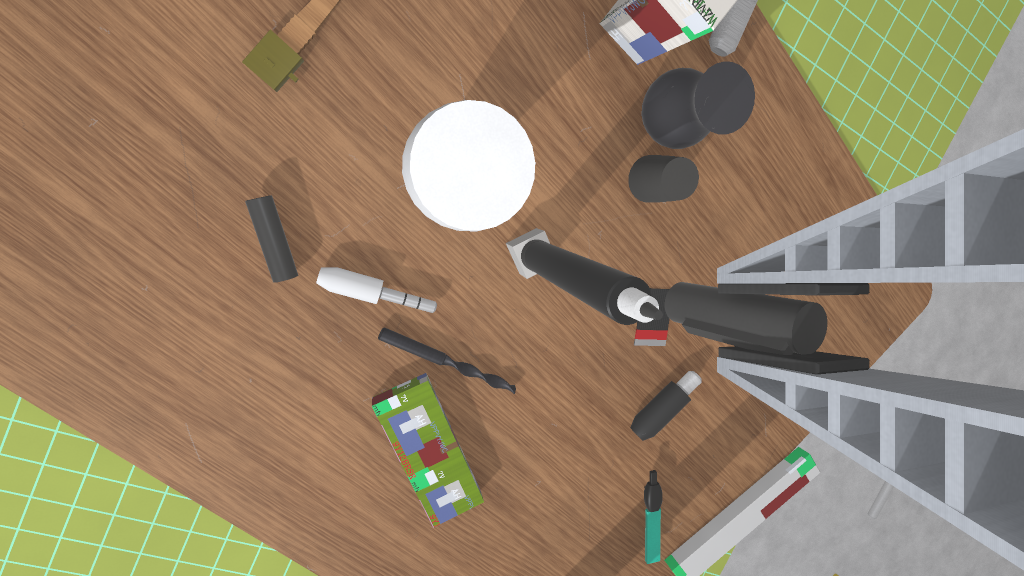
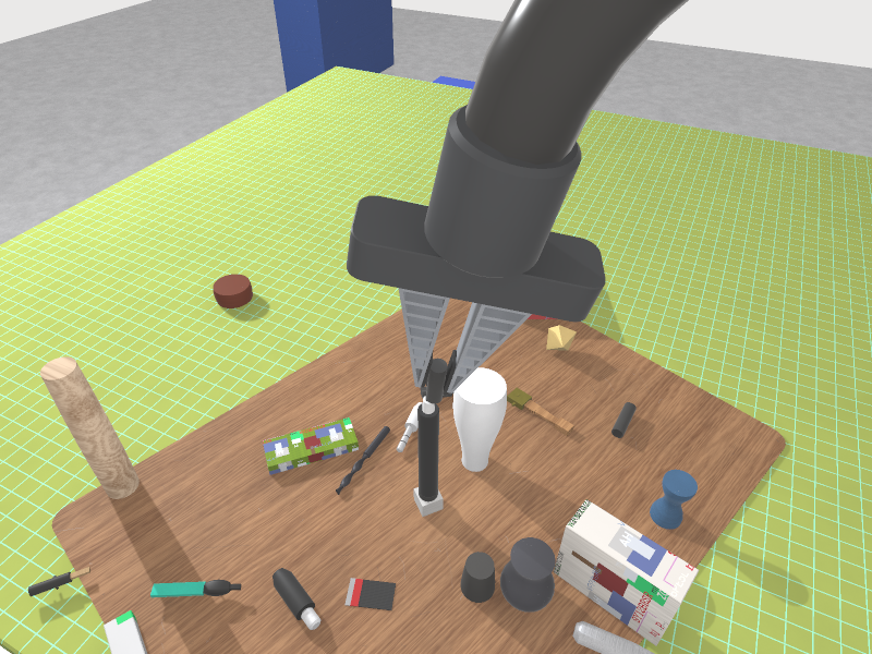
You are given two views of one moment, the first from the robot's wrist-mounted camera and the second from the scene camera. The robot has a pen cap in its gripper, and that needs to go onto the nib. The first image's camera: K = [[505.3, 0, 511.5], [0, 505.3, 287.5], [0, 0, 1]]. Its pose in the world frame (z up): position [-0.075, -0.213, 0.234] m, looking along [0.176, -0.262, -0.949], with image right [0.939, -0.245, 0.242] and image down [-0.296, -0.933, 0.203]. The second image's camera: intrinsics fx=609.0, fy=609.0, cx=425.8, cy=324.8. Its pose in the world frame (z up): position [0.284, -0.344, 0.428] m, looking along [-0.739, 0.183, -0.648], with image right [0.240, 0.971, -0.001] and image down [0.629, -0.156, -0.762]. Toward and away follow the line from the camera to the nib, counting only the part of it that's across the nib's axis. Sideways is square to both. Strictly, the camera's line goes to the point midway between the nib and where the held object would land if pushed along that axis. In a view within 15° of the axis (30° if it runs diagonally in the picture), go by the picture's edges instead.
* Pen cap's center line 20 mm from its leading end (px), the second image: (436, 381)

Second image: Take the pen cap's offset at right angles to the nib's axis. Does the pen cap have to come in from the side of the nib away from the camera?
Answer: No

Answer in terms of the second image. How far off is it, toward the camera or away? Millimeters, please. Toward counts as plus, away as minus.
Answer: +6 mm
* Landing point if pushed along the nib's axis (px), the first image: (676, 300)
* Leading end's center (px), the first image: (679, 302)

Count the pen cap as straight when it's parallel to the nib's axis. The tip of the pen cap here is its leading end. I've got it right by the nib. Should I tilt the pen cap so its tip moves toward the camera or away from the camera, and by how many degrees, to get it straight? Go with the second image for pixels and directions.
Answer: Tip toward the camera, 11.3°

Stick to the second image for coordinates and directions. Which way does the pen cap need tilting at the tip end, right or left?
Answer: Right

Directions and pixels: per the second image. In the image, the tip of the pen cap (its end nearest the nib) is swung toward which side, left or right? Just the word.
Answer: left
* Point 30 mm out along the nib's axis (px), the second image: (428, 362)
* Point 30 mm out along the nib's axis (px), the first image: (724, 347)
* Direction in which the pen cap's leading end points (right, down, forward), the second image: [-0.06, 0.62, 0.78]
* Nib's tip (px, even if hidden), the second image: (428, 392)
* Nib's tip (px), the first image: (658, 315)
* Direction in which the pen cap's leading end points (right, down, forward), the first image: [-0.43, -0.12, 0.90]
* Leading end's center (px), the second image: (434, 397)
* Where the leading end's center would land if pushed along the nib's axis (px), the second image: (434, 398)
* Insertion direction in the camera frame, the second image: [0.00, 0.76, 0.65]
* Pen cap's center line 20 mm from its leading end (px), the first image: (736, 313)

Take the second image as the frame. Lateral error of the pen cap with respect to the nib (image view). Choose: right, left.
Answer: Right

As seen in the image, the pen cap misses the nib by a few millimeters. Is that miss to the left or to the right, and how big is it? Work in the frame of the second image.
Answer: To the right, 4 mm
